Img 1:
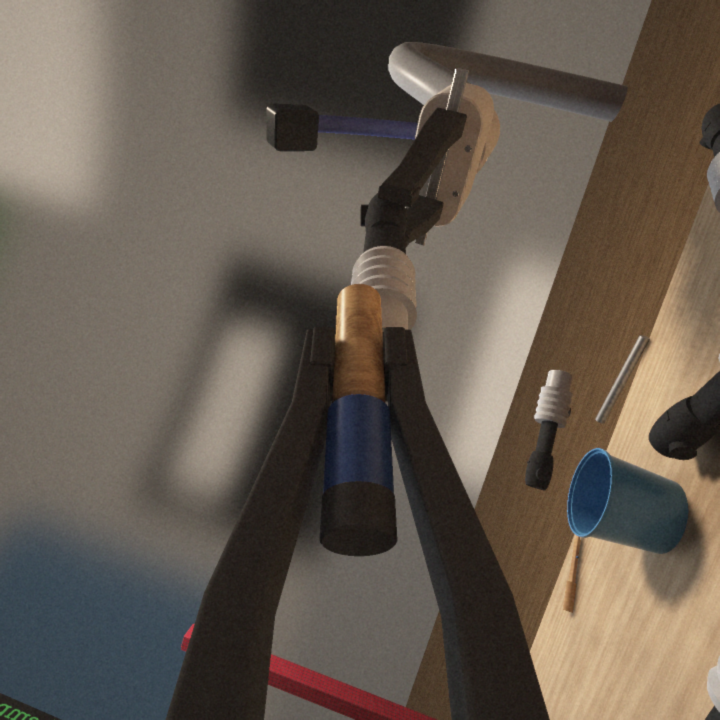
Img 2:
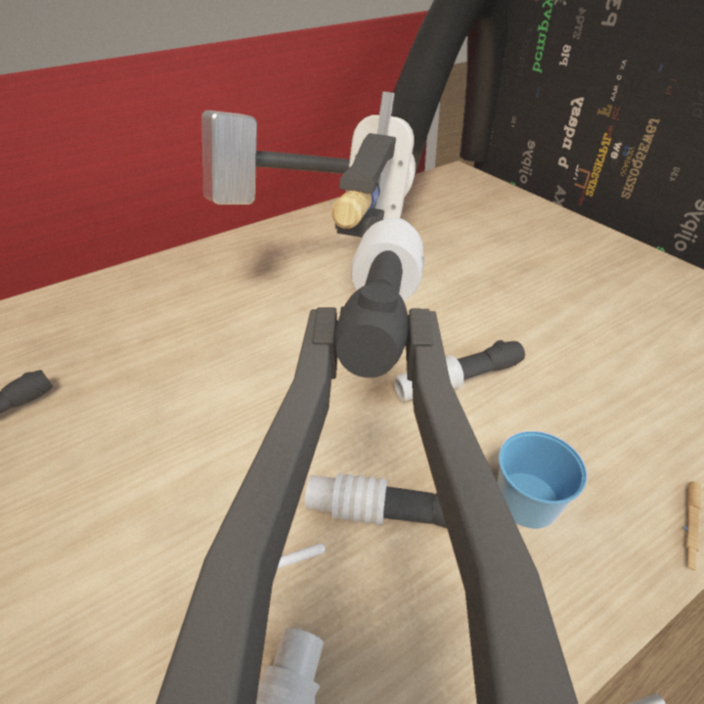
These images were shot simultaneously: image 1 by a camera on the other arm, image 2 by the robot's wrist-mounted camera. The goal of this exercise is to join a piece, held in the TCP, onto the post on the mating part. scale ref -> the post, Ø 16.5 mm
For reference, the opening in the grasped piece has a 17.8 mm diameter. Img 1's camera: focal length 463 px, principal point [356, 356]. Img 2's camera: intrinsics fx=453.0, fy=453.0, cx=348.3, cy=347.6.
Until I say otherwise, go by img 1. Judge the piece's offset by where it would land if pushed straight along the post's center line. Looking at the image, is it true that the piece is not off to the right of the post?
No
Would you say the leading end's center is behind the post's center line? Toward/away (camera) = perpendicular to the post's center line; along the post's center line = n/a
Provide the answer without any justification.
Yes
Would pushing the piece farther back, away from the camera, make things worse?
Yes
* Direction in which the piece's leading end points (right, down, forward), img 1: [-0.06, 0.72, -0.69]
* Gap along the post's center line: 0.8 mm
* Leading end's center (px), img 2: [393, 239]
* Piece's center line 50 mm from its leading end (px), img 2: [386, 272]
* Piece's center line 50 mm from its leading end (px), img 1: [383, 276]
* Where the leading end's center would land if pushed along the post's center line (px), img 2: [393, 239]
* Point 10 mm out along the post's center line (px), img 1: [359, 281]
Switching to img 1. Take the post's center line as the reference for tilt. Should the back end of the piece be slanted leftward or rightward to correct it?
It should be slanted leftward.
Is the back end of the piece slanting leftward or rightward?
It slants rightward.
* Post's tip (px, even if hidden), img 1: [359, 297]
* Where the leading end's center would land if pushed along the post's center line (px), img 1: [380, 348]
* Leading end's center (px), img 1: [380, 346]
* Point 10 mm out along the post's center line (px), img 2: [342, 217]
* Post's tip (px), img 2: [345, 213]
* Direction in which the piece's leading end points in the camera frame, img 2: [0.15, -0.49, 0.86]
